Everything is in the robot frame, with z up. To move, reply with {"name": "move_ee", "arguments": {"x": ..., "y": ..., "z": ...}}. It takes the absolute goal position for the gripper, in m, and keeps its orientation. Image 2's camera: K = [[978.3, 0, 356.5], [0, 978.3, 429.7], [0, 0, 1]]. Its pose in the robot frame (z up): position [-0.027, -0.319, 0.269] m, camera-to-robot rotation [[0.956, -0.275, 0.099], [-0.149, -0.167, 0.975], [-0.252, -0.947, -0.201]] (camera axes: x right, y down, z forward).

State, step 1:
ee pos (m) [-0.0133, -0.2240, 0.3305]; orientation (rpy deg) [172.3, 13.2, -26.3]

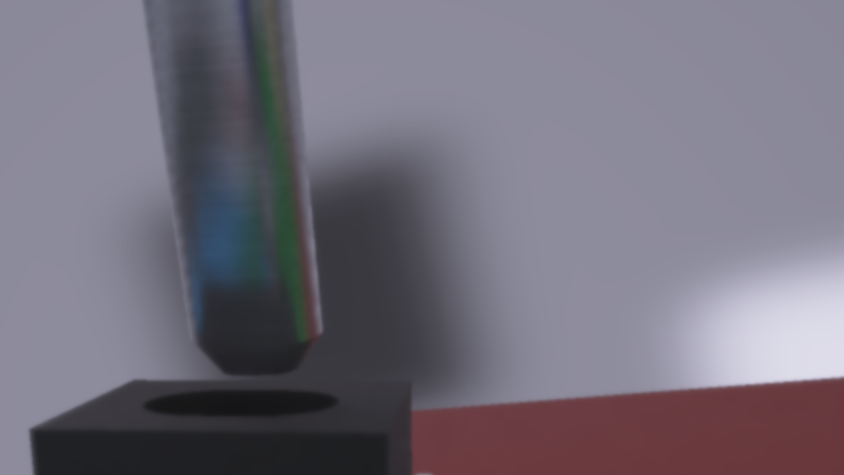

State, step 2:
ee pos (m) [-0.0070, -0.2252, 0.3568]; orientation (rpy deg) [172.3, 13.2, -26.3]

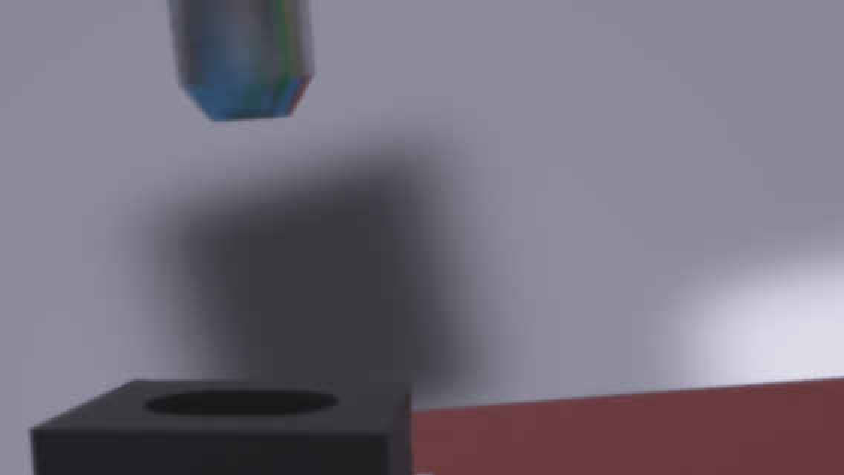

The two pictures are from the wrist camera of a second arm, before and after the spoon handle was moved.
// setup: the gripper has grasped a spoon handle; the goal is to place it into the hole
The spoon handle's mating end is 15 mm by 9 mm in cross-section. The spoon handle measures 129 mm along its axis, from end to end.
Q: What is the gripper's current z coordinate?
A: 0.3568 m
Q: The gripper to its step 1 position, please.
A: {"name": "move_ee", "arguments": {"x": -0.0133, "y": -0.2240, "z": 0.3305}}
